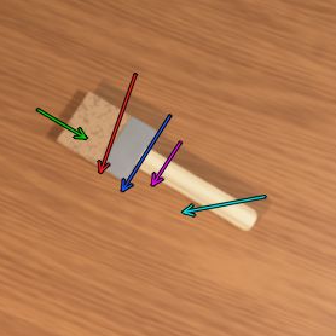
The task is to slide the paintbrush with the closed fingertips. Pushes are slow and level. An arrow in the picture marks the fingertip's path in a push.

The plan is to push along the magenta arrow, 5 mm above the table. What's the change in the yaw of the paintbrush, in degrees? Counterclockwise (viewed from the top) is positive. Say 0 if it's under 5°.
-23
